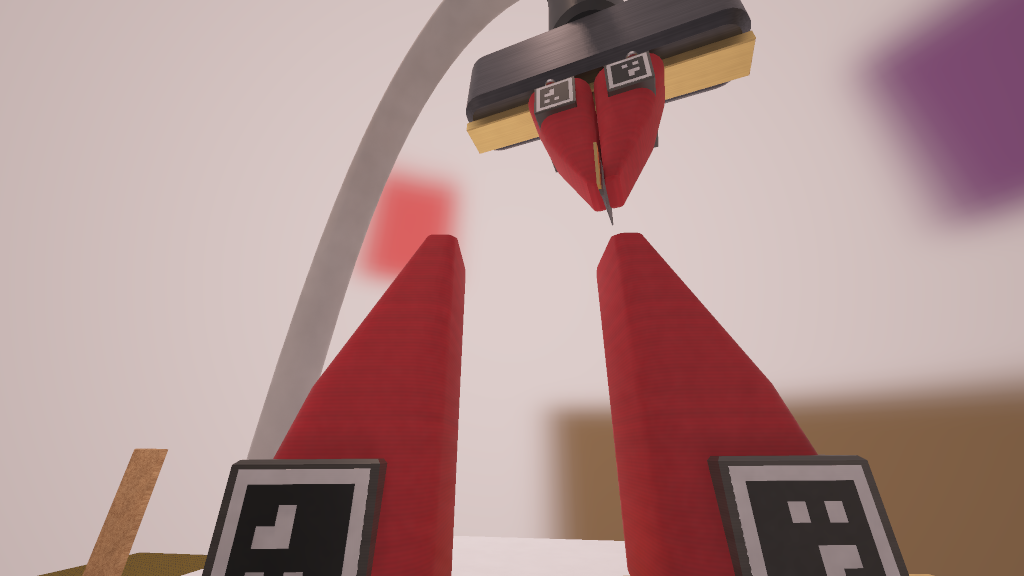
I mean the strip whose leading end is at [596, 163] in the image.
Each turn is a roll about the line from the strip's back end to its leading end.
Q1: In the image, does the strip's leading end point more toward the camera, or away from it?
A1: toward
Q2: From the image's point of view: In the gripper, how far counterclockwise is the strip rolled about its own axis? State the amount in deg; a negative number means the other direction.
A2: -2.8
